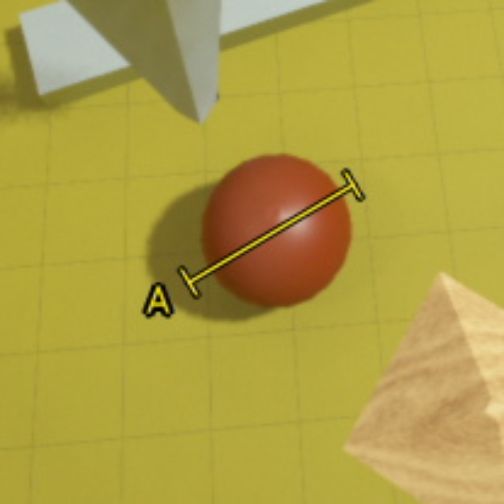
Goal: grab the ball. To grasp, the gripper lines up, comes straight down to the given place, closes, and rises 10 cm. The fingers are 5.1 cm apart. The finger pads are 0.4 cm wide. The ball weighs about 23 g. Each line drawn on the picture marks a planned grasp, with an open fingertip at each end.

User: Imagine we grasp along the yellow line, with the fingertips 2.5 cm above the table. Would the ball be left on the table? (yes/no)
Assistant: no
